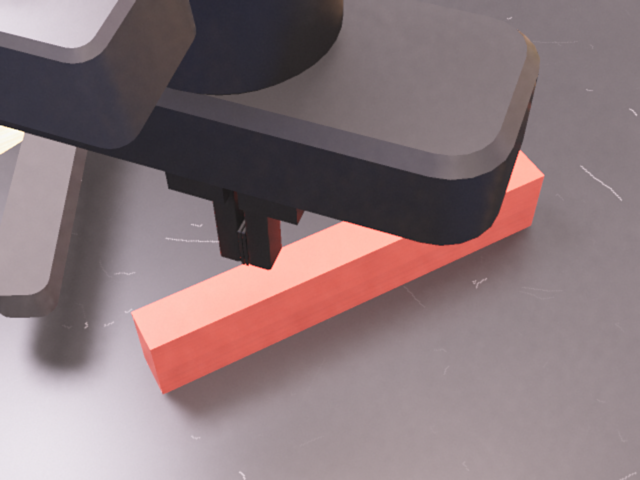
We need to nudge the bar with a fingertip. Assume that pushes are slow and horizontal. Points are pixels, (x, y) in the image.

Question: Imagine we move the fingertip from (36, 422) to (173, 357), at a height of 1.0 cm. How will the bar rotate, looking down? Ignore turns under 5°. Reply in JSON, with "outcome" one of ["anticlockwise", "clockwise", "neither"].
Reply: {"outcome": "neither"}
